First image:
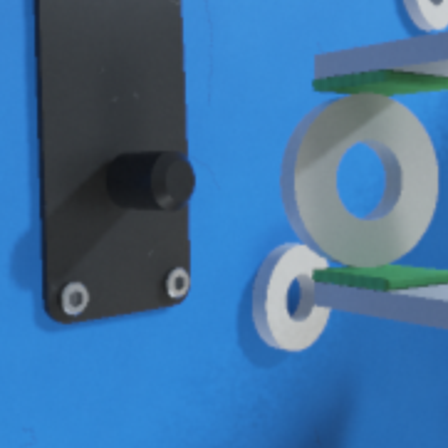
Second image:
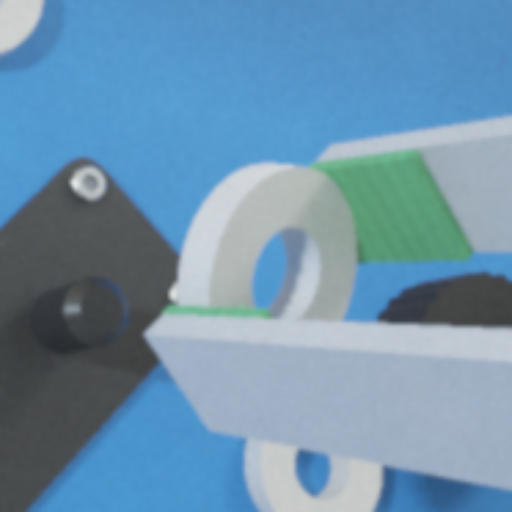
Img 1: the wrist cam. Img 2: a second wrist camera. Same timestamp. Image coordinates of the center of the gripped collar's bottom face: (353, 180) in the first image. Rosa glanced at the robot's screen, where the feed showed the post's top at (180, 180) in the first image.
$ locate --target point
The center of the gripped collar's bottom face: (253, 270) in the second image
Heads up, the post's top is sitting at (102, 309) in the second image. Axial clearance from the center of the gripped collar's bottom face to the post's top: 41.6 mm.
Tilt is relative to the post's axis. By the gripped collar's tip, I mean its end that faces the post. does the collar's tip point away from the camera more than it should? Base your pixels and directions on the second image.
no
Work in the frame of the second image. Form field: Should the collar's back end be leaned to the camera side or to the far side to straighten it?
The back end should be leaned 11° to the camera side.
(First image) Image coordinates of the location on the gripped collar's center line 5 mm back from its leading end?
(369, 180)
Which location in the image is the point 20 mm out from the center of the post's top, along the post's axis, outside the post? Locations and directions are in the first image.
(256, 180)
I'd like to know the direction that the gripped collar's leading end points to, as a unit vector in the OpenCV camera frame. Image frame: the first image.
[-0.18, 0.00, 0.98]
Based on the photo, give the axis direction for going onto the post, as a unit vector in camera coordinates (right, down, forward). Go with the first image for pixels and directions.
[-0.56, 0.00, 0.83]
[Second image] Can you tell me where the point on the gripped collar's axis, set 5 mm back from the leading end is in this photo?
(285, 276)
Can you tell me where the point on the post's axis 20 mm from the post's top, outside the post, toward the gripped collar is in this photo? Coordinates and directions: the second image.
(165, 293)
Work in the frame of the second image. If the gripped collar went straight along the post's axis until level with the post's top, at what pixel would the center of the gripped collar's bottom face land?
(101, 310)
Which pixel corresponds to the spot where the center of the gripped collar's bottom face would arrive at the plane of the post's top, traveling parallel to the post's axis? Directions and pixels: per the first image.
(180, 180)
